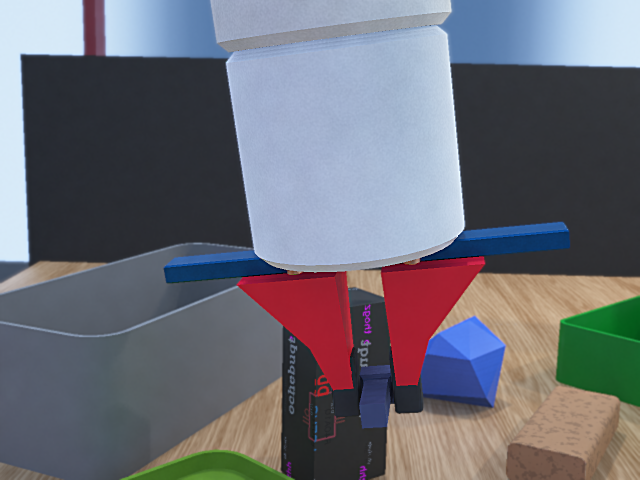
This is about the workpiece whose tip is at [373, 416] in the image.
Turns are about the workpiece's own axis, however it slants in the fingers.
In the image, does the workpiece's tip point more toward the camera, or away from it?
toward
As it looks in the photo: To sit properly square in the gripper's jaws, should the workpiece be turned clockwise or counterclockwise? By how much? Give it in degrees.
0 degrees
